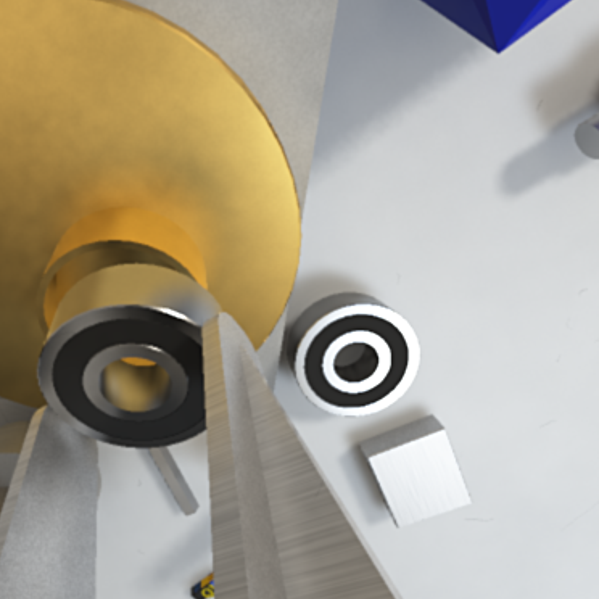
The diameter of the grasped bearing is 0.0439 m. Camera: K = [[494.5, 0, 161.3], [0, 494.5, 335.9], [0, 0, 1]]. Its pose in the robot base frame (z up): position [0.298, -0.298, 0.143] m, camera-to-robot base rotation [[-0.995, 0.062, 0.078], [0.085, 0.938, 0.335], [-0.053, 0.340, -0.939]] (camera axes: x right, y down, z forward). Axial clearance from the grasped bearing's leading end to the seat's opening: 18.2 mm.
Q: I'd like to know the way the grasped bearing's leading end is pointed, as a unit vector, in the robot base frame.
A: [-0.03, -0.31, -0.95]

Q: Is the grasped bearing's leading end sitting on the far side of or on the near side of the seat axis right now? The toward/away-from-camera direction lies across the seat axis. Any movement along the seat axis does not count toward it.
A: Near side

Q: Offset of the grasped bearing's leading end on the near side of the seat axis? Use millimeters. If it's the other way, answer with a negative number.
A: 7.4

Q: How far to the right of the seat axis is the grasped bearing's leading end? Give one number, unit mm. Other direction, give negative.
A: 6.0

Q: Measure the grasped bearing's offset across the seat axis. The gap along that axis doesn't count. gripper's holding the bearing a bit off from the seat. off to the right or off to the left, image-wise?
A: to the right

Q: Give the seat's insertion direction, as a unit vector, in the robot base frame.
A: [-0.03, -0.31, -0.95]

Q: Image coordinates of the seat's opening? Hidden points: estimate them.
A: [121, 317]

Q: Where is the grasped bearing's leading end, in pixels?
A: [141, 340]

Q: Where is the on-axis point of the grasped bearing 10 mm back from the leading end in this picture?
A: [137, 367]

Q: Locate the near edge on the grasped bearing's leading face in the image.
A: [154, 265]

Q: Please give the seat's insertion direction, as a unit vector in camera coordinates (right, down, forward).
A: [0.05, -0.62, 0.79]

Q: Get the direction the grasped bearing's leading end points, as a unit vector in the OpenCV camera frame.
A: [0.05, -0.62, 0.79]

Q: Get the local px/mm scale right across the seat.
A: 3.5

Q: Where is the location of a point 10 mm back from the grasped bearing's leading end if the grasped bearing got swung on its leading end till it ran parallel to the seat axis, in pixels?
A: [137, 367]

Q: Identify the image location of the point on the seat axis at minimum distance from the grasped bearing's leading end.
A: [113, 359]

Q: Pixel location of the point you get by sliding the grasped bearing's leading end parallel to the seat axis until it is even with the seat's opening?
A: [146, 300]
